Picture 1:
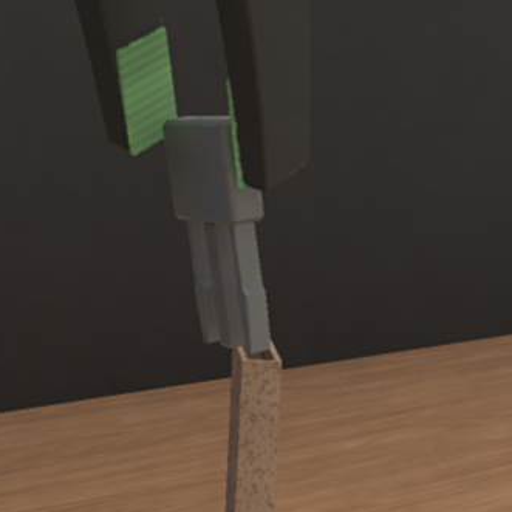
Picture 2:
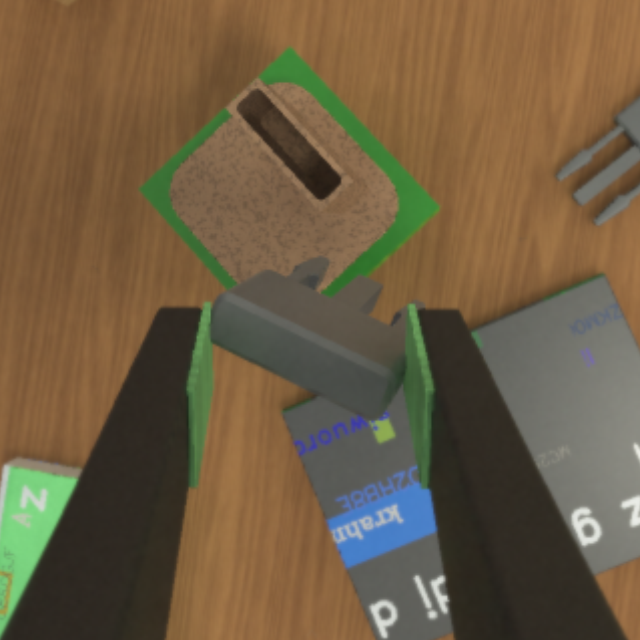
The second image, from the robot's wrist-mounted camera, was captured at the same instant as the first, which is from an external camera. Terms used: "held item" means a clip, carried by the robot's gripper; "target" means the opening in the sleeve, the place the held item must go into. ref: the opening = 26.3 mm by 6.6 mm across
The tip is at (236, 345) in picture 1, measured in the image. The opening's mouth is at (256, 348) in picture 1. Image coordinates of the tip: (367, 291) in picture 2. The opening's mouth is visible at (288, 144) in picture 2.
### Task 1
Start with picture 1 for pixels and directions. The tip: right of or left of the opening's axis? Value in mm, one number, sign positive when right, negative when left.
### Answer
-5
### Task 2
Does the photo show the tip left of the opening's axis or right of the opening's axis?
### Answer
left
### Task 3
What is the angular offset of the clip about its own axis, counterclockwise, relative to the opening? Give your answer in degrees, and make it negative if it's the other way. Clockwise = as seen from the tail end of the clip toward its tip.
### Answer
24
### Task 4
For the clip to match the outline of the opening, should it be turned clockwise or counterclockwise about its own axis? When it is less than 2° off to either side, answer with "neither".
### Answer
clockwise
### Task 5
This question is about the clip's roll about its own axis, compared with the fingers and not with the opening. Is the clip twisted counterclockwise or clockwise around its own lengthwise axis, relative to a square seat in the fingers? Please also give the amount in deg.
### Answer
clockwise, 22°
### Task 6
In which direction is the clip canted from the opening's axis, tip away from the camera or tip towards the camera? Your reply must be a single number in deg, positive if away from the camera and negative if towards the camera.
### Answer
1
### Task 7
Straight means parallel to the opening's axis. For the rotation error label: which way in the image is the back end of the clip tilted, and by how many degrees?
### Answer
Left, 10°
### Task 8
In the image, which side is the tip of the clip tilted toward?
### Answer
Right
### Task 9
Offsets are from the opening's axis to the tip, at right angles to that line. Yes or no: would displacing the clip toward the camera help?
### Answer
No
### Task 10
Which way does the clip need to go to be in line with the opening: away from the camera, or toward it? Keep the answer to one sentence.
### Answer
It needs to go away from the camera.
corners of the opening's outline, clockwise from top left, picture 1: (238, 338), (265, 339), (275, 360), (247, 359)
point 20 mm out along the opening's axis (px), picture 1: (260, 266)
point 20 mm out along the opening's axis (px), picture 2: (272, 135)
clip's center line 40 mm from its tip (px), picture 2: (313, 340)
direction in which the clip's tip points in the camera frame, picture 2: [0.25, -0.05, 0.97]
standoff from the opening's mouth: 7 mm
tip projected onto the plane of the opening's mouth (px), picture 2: (369, 288)
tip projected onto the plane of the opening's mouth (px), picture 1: (235, 376)
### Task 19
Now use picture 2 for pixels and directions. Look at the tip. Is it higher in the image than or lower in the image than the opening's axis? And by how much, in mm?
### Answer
lower, 29 mm
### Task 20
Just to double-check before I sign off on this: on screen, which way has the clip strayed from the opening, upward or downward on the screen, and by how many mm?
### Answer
Downward, 29 mm
